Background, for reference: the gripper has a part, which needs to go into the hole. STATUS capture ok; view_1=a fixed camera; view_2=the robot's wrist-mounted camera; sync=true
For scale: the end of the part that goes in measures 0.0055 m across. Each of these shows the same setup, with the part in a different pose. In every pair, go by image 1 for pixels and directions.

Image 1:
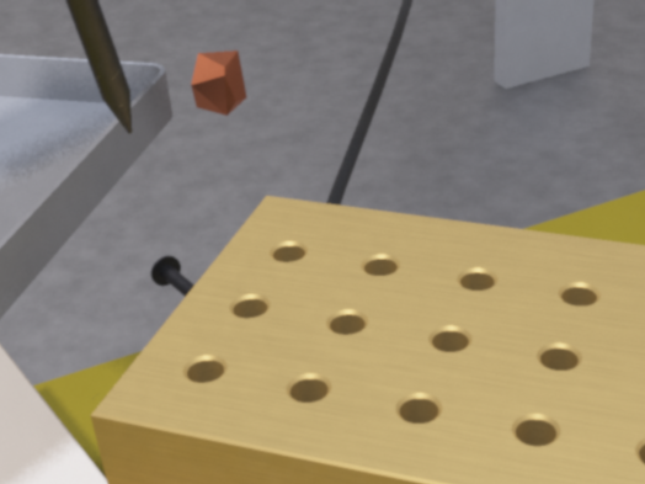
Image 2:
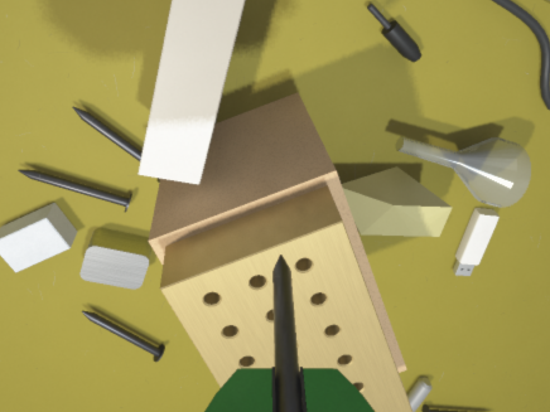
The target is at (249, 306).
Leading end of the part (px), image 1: (130, 132)
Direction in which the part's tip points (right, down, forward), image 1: [0.20, 0.79, 0.58]

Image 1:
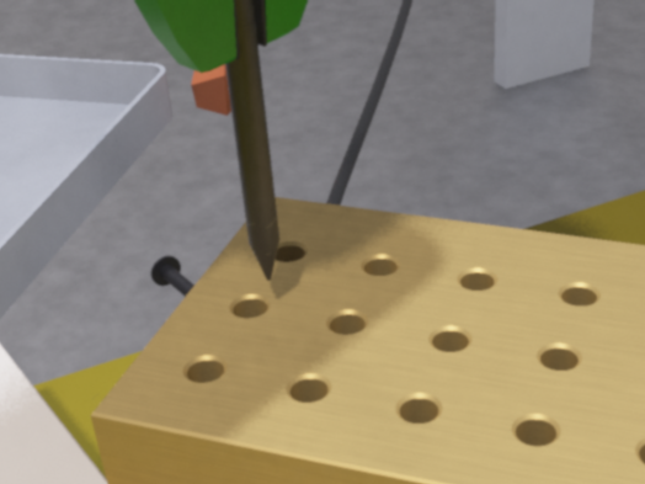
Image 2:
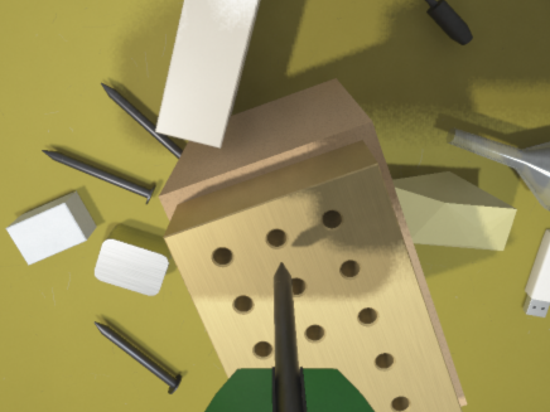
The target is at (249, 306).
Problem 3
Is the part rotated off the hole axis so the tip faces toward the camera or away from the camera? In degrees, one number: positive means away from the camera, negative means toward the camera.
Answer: 0
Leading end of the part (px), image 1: (268, 279)
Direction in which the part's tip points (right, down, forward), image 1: [0.05, 0.82, 0.57]

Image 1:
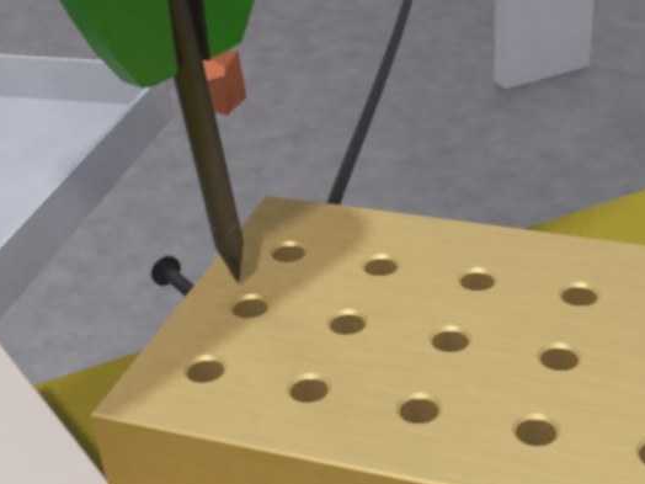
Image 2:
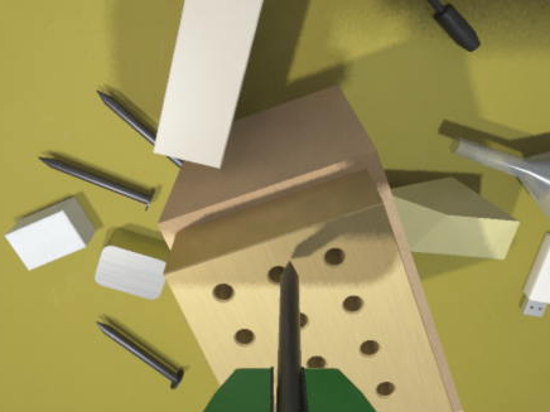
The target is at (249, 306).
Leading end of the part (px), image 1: (237, 280)
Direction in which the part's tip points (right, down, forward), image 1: [0.13, 0.81, 0.57]

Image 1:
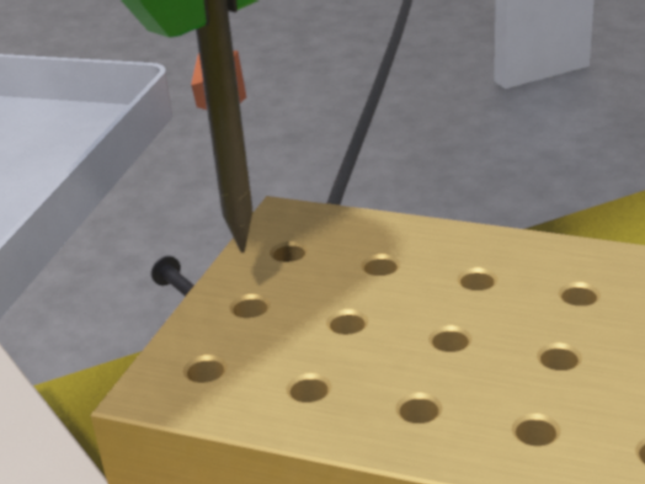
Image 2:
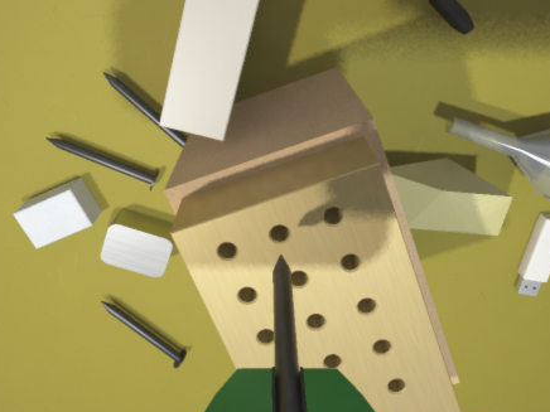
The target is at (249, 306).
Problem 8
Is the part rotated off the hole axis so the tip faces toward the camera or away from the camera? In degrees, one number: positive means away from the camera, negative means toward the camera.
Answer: 0
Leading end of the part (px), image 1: (242, 252)
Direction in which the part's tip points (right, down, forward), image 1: [0.05, 0.82, 0.57]

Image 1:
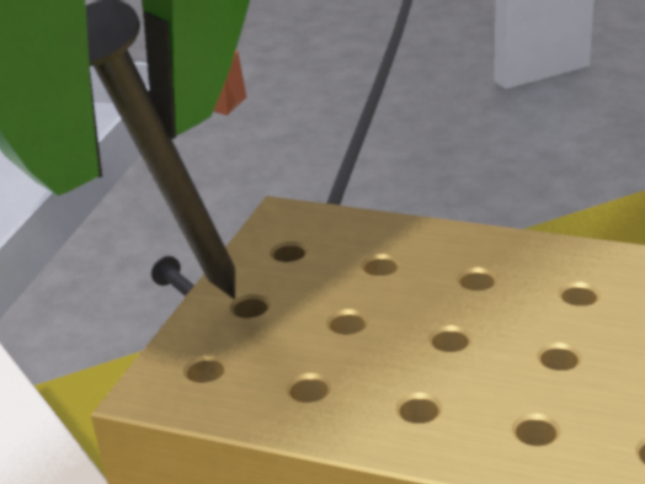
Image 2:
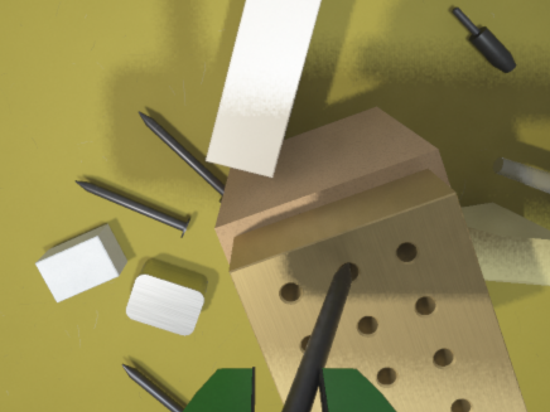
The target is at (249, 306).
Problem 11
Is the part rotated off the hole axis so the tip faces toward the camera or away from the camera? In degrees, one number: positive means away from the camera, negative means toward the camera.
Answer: 19
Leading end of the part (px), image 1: (233, 297)
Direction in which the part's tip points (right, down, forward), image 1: [0.19, 0.56, 0.81]
